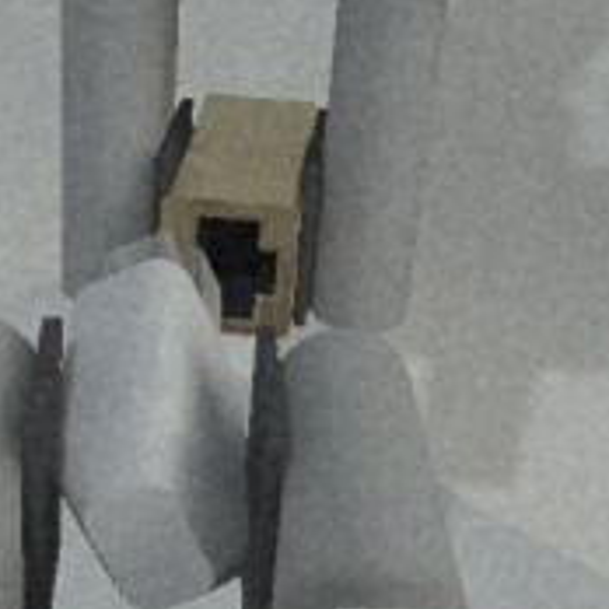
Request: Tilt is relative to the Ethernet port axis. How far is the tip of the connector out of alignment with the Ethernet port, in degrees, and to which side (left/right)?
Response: 7 degrees, left

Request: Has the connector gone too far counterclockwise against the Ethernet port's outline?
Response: Yes

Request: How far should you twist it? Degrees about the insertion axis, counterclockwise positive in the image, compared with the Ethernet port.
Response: -27

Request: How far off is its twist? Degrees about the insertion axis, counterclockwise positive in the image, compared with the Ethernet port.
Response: +27

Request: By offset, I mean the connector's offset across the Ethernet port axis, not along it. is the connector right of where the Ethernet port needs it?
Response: no

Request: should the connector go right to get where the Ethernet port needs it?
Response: yes

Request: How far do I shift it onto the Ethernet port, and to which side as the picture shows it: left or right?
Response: 6 mm to the right

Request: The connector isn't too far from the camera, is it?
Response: No, it isn't.

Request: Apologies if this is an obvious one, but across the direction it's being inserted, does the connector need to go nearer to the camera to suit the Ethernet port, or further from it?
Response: further
